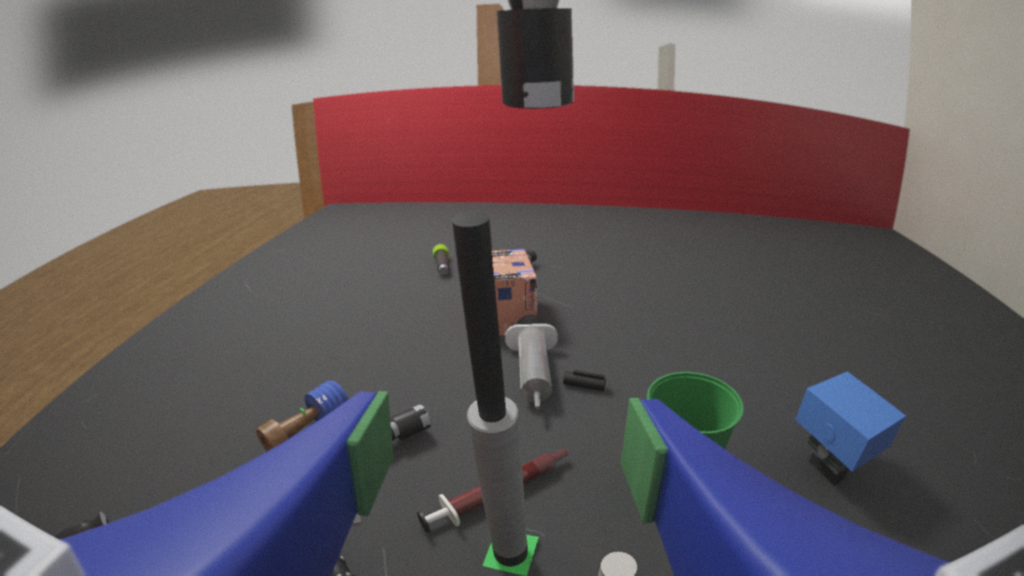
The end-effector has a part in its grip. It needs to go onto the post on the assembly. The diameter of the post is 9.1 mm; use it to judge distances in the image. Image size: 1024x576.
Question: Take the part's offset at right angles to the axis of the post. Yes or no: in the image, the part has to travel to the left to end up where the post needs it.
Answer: Yes

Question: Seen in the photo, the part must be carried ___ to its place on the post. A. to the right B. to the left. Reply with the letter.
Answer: B

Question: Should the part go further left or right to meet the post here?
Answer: left

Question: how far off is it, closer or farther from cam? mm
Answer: farther, 1.1 mm

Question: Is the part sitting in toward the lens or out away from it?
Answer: out

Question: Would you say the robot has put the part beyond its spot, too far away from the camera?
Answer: Yes
